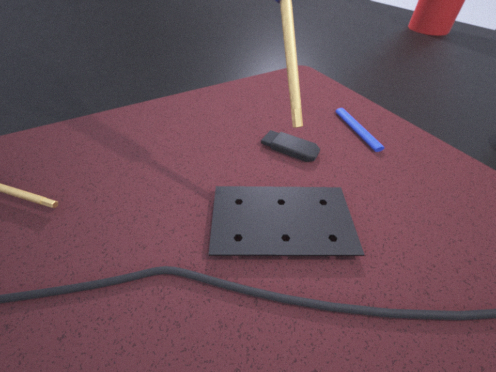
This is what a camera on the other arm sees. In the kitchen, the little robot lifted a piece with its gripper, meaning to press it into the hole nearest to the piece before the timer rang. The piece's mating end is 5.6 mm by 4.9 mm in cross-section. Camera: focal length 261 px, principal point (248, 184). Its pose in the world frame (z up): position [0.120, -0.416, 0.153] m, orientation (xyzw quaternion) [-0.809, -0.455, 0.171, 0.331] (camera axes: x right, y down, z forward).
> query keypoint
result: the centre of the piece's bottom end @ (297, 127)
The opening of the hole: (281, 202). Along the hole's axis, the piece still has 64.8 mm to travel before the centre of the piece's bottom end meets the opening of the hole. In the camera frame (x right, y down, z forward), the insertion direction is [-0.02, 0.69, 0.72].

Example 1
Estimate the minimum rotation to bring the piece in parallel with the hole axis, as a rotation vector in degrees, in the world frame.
[6, 30, 0]
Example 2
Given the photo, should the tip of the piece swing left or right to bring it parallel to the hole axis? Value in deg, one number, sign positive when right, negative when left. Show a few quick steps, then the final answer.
Tip at (297, 127)
50 mm back along its center line: (288, 25)
If it were straight, that would be at (317, 24)
The difference has a component of 30.4 px left
At about 2.2 px/mm, that's 30.4 / 2.2 = 13.8 mm
Its back end leans asin(13.8 / 50) = 16° that way, so its tip points right
=> -16
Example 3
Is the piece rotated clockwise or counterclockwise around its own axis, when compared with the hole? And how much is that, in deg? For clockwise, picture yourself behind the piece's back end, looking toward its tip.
Unclear from this view: somewhere between 14° clockwise and 27° counterclockwise. I'd look again from closer, or from another side.
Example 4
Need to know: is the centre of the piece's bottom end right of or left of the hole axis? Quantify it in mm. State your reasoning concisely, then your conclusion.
Tip at (297, 127), hole at (281, 202)
Gap along the axis ≈ 64.8 mm
Pushed straight in, it lands at (283, 202)
Its miss has a component of 2.6 px right
Scale that way ≈ 1.37 px/mm
Offset = 2.6 / 1.37 = 1.9 mm
=> Right, 1.9 mm
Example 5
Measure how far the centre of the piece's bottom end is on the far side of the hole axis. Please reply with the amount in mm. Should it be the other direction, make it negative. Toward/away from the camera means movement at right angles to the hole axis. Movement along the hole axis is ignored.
+0.4
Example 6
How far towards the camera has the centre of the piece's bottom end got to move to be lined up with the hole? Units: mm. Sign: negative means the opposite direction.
+0.4
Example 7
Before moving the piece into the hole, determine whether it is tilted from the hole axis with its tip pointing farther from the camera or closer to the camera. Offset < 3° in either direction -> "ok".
Closer
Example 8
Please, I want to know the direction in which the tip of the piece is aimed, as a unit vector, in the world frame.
[0.50, -0.11, -0.86]
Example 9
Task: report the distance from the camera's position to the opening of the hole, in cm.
19.3 cm
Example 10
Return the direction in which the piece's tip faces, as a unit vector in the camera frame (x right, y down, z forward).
[0.15, 0.94, 0.29]
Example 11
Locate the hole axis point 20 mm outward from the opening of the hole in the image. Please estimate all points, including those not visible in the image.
(284, 183)
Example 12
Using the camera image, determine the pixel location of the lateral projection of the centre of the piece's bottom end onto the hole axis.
(294, 126)
